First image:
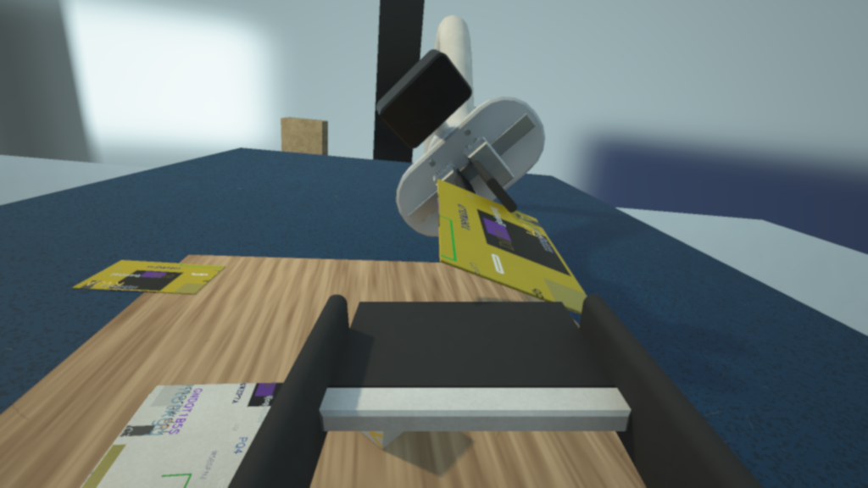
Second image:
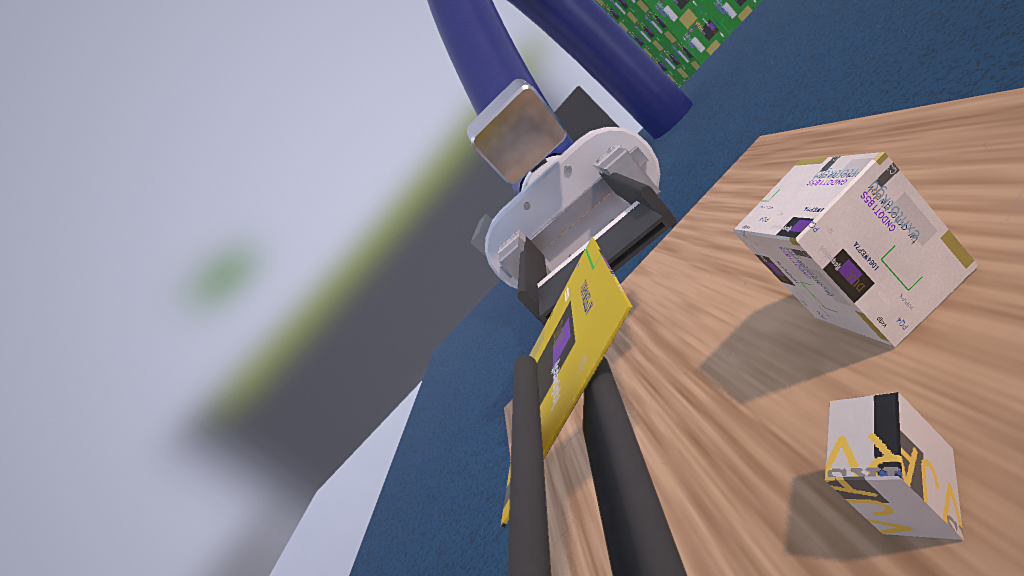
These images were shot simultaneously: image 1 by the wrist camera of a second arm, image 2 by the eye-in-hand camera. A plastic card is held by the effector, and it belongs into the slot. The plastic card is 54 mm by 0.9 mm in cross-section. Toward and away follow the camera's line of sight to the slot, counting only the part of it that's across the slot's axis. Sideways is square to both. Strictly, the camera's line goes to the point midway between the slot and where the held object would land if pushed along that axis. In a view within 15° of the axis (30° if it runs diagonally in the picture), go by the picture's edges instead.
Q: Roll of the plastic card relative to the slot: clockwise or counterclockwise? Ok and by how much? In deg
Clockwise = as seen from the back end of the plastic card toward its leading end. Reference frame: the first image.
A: 23° counterclockwise
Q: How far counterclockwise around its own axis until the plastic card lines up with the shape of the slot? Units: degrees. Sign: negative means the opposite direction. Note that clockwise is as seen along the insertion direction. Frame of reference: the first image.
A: -23
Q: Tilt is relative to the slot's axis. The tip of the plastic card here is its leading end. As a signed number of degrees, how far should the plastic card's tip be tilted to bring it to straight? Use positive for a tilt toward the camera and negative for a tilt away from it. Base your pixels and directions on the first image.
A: +5°
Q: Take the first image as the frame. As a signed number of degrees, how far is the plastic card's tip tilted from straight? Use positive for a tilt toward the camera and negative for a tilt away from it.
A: -5°
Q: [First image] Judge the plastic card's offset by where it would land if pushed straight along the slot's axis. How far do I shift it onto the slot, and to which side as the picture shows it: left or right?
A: 19 mm to the left
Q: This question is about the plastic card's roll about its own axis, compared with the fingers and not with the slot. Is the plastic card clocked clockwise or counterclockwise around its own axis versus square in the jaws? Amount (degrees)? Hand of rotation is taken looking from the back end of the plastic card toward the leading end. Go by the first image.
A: 26° clockwise
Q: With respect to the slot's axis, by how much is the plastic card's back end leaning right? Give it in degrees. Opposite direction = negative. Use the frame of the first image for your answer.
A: 1
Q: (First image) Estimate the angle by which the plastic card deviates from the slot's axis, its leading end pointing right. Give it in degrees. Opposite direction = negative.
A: -1
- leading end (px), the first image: [524, 292]
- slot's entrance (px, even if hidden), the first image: [460, 309]
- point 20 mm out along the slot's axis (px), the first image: [456, 279]
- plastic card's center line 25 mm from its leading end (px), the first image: [509, 254]
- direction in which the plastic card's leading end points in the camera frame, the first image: [0.00, 0.42, -0.91]
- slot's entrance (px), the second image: [602, 273]
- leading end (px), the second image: [558, 302]
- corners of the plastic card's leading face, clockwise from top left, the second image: [589, 240], [591, 241], [529, 359], [527, 358]
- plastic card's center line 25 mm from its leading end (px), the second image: [558, 323]
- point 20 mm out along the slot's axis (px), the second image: [612, 290]
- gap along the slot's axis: 4 mm
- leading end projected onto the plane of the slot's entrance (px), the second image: [557, 298]
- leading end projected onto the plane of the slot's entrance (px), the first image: [527, 298]
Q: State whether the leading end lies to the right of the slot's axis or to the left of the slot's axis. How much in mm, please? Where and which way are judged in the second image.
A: 19 mm left
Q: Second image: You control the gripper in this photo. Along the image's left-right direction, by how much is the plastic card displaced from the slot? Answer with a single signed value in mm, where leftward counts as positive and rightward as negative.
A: +19 mm
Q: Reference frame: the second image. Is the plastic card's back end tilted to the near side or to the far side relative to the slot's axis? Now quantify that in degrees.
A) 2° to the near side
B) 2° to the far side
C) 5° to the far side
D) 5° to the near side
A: D
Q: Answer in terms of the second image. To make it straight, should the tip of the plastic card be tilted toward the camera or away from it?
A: The tip should be tilted 5° toward the camera.
